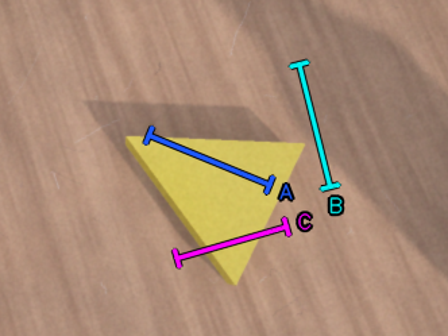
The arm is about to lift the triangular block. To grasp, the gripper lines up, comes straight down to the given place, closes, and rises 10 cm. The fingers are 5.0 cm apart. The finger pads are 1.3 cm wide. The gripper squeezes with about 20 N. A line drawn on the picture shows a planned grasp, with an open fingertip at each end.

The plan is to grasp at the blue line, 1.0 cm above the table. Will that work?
No
